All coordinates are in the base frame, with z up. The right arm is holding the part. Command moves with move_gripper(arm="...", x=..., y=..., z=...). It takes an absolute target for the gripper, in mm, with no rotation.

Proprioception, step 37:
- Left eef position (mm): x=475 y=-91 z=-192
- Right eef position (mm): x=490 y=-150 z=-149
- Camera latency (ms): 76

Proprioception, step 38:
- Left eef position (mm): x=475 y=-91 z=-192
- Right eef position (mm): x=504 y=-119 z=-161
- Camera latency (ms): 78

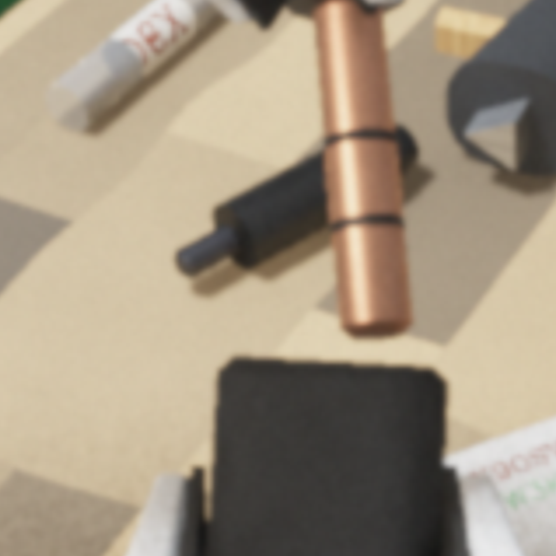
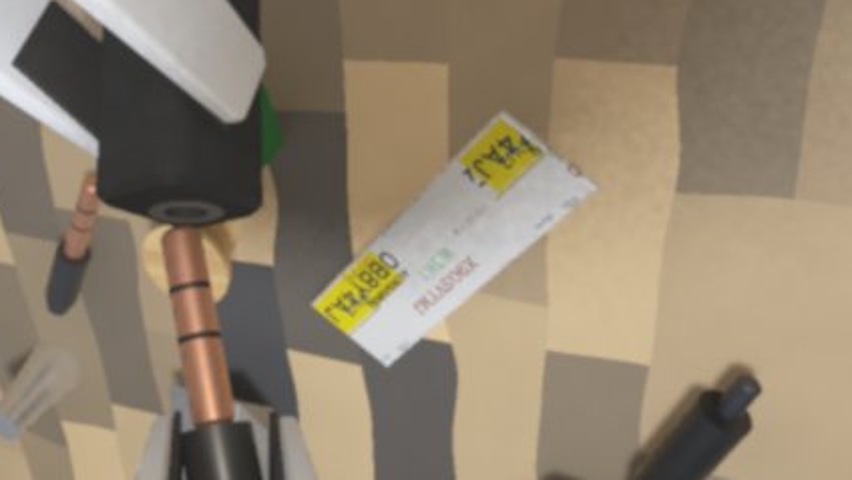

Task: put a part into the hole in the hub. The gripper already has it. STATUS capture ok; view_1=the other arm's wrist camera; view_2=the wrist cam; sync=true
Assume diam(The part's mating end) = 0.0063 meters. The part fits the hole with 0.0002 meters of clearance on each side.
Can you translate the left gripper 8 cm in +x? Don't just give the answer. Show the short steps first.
Now at x=475 y=-91 z=-192
Move by x=80 y=0 z=0
x: 475 + 80 = 555
y: -91 + 0 = -91
z: -192 + 0 = -192
Answer: move_gripper(arm="left", x=555, y=-91, z=-192)
